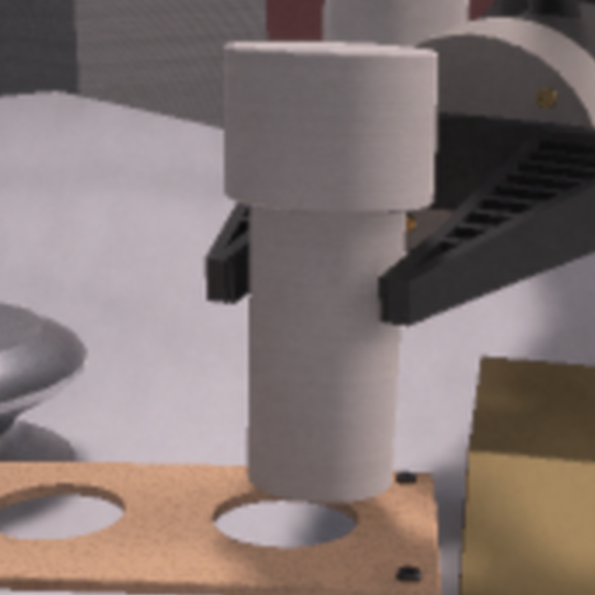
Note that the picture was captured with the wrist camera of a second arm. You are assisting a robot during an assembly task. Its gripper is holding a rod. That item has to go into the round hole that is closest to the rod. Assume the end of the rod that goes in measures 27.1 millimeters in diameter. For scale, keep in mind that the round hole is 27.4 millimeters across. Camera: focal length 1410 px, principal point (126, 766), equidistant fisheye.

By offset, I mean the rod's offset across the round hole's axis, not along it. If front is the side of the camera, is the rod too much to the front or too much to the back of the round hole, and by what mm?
Too much to the back, 3.1 mm.
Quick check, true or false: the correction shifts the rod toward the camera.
True
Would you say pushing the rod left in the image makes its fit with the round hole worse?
No
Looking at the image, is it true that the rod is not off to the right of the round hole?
No
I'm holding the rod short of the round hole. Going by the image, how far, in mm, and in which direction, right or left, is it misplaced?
6.2 mm, right
